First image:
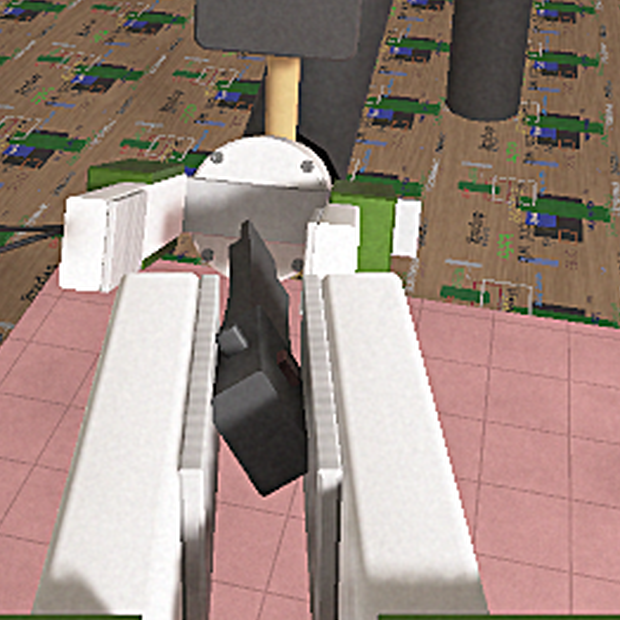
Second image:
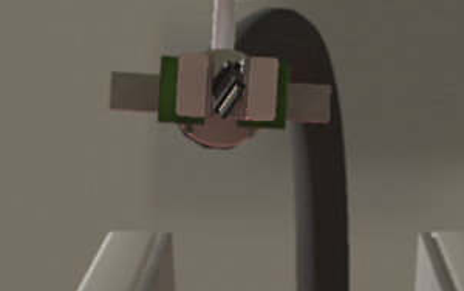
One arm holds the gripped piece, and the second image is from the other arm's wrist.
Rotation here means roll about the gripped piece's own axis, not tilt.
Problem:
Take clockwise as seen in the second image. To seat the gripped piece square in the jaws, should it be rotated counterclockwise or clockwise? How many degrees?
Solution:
counterclockwise, 31 degrees
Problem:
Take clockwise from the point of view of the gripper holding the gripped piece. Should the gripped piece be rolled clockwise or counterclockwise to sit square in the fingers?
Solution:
clockwise
